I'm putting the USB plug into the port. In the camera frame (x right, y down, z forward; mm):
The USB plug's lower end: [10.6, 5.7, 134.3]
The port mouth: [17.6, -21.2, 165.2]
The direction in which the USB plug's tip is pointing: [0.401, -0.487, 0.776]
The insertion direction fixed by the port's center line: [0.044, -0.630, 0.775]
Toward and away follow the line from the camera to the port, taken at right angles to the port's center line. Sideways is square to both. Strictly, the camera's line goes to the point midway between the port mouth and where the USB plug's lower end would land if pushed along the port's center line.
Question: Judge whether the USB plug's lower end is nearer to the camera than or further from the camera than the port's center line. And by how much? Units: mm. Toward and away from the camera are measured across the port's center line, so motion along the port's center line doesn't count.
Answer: further, 1 mm
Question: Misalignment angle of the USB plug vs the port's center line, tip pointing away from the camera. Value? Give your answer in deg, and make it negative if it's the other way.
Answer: 9
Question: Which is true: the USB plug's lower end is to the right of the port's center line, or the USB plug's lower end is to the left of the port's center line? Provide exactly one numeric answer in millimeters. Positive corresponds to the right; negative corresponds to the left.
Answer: -5
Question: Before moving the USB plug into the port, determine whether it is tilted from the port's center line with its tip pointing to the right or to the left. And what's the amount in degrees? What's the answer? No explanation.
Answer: right, 20°
